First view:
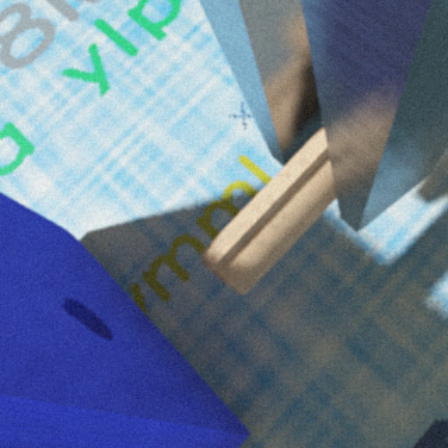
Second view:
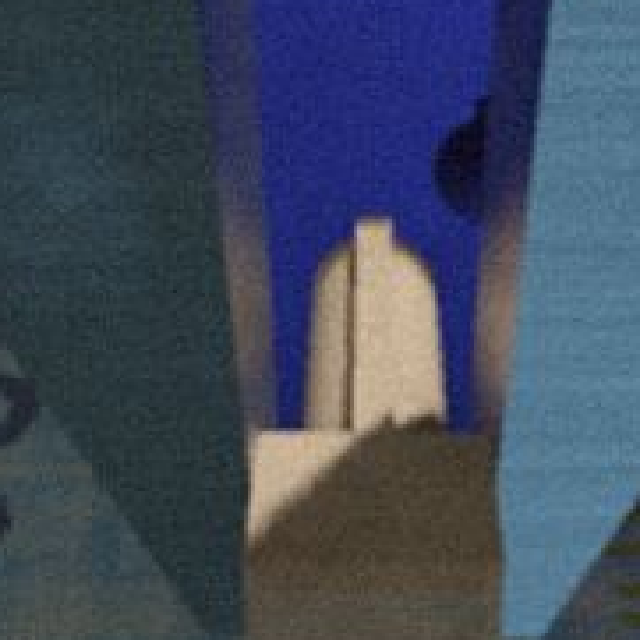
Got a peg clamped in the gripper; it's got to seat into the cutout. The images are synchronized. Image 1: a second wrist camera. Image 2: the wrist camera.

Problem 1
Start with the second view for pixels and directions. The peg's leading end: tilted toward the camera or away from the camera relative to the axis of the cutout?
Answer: away
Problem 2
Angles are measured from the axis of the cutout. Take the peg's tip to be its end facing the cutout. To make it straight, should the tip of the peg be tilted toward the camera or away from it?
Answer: The tip should be tilted 3.6° toward the camera.
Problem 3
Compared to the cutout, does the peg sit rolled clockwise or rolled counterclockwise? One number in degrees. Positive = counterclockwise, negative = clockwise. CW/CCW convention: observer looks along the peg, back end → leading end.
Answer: 0.0
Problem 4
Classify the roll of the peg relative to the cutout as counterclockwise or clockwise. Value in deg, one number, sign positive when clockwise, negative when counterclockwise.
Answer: 0.0
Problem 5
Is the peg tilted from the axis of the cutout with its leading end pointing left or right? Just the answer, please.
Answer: right
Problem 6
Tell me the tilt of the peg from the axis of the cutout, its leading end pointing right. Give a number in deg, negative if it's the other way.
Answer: 1.7
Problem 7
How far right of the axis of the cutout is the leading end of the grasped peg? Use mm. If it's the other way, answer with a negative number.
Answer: -10
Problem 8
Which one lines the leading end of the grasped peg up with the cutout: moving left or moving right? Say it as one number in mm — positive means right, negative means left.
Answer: 10
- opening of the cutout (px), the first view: [89, 318]
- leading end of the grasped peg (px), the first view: [222, 275]
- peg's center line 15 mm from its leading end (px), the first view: [294, 199]
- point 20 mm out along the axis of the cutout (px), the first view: [188, 216]
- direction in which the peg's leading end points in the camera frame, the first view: [-0.68, 0.72, -0.10]
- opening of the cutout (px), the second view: [489, 169]
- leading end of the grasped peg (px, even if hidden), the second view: [374, 290]
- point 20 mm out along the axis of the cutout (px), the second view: [516, 281]
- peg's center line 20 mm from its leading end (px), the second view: [374, 418]
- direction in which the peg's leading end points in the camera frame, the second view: [0.00, -0.55, 0.84]
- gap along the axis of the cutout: 17 mm
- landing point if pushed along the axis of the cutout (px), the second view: [365, 194]
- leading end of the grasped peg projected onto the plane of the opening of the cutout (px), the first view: [135, 367]
